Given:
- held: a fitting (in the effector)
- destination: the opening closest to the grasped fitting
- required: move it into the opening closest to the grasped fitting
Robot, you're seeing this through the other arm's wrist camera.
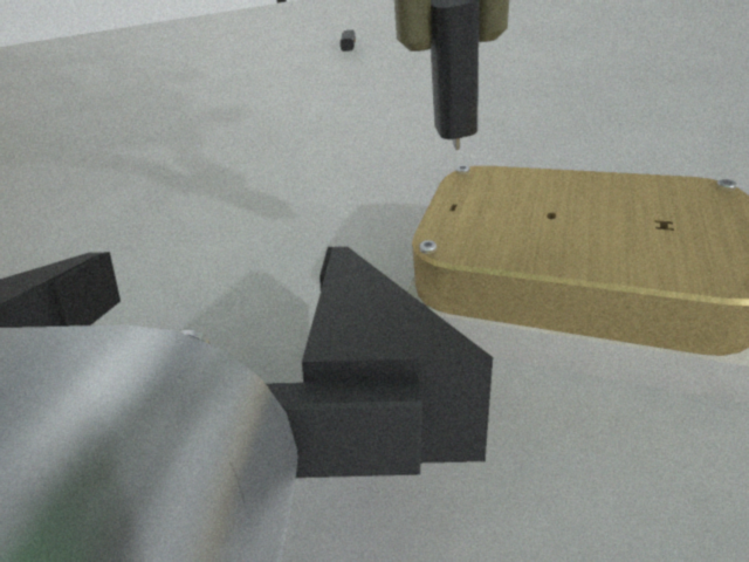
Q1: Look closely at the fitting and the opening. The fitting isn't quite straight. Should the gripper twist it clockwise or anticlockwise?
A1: clockwise
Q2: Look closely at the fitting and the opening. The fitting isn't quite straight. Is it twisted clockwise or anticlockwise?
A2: anticlockwise
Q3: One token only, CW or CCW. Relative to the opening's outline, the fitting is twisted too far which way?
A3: CCW
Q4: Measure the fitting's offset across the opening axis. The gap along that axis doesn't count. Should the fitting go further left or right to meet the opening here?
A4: left
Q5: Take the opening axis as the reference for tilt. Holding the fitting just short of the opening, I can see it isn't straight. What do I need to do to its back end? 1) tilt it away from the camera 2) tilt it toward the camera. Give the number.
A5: 1
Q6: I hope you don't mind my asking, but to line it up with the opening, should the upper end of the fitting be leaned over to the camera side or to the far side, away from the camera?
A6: Far side
